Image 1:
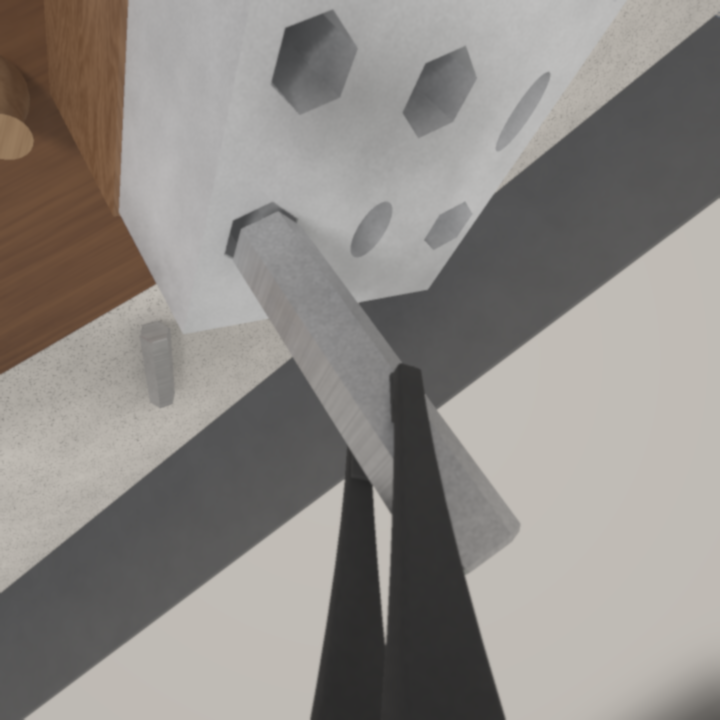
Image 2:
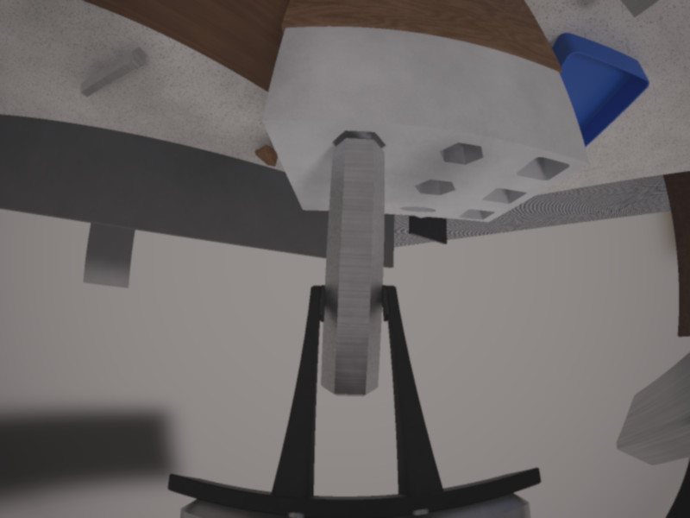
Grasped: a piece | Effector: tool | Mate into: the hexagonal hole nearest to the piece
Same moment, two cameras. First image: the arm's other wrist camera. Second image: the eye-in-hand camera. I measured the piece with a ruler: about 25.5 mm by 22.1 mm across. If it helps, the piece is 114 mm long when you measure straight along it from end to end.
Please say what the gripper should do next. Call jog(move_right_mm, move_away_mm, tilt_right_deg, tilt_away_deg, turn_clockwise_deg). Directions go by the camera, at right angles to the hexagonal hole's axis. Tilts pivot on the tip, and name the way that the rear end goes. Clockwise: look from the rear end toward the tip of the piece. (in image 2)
jog(-0.1, -0.5, 0, 0, 0)
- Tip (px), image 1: (266, 241)
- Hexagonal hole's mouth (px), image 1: (261, 236)
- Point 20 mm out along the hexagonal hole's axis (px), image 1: (290, 278)
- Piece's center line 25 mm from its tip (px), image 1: (302, 294)
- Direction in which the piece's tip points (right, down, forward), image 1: [-0.53, -0.76, 0.37]
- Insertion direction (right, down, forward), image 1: [-0.54, -0.76, 0.37]
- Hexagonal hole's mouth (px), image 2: (358, 144)
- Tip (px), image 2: (358, 148)
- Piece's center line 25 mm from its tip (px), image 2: (357, 194)
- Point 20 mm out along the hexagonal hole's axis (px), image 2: (357, 180)
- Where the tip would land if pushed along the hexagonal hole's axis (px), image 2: (358, 144)
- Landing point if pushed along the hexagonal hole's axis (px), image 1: (263, 236)
